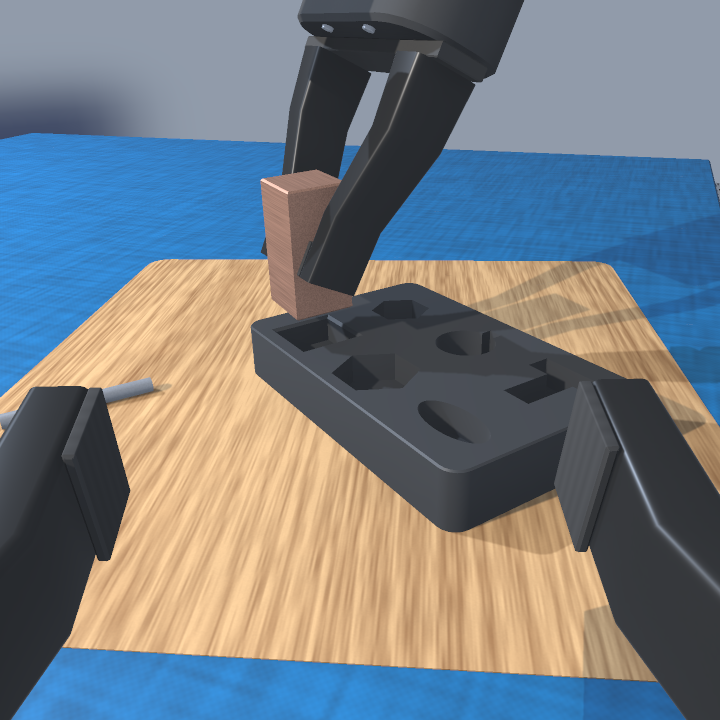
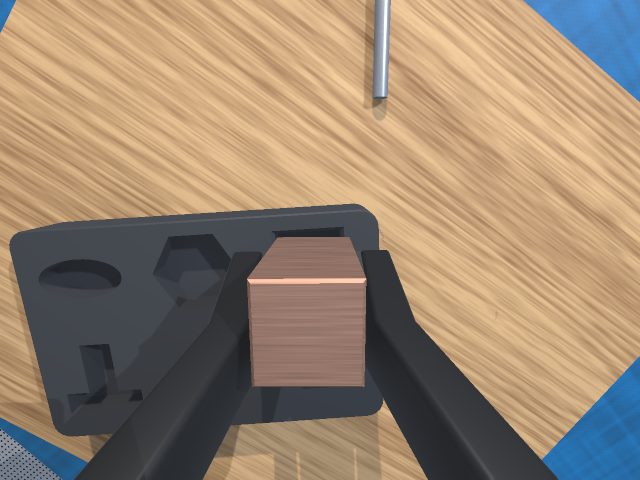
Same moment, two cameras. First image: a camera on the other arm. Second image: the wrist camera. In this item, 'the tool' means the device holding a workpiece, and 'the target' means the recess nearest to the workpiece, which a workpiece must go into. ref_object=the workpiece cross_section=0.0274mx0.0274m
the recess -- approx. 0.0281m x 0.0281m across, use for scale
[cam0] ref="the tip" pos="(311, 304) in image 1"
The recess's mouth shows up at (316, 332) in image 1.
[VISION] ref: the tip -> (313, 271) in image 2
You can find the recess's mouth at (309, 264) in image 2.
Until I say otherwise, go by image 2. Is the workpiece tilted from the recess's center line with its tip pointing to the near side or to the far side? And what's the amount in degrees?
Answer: Far side, 1.4°
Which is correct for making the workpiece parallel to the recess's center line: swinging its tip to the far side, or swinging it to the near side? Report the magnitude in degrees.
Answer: Near side, 1.4°
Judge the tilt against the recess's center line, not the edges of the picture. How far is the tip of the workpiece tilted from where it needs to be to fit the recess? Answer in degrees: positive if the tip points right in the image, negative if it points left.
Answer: +2.0°
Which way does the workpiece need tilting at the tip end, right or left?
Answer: Left
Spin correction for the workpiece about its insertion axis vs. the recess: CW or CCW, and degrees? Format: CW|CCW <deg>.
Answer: CCW 3.1
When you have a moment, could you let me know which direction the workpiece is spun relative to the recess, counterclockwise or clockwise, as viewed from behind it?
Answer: Clockwise
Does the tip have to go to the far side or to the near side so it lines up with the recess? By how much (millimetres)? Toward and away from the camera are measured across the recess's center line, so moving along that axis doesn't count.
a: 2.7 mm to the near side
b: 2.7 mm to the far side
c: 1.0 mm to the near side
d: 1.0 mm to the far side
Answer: d
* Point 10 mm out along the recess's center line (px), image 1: (315, 312)
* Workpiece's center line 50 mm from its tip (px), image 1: (304, 195)
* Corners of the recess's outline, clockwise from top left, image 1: (275, 329), (327, 316), (358, 334), (304, 350)
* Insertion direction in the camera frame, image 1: [0.03, 0.90, 0.43]
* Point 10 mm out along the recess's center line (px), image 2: (309, 270)
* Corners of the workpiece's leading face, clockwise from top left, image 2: (280, 239), (346, 238), (346, 302), (282, 302)
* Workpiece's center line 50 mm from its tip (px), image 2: (308, 324)
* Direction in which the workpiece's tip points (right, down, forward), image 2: [0.01, -0.18, 0.98]
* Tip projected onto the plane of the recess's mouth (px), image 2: (313, 261)
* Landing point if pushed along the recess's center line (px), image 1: (313, 331)
